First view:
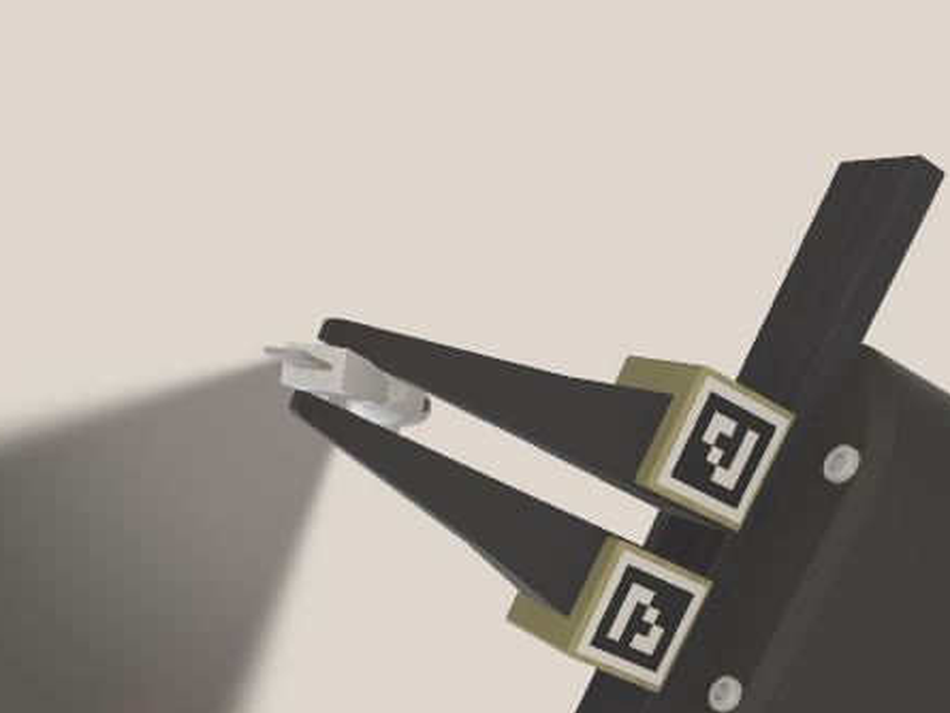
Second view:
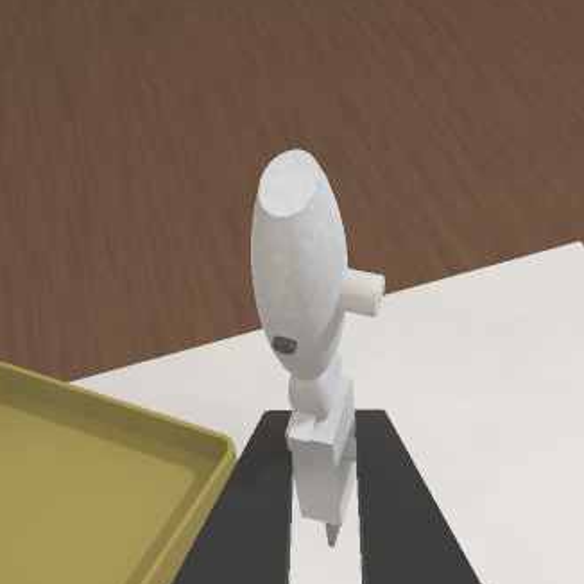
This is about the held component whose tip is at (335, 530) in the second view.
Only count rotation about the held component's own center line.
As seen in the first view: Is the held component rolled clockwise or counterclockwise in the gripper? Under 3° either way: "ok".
counterclockwise
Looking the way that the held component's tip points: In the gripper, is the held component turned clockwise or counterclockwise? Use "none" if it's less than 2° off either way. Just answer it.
clockwise
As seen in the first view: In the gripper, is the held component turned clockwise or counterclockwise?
counterclockwise
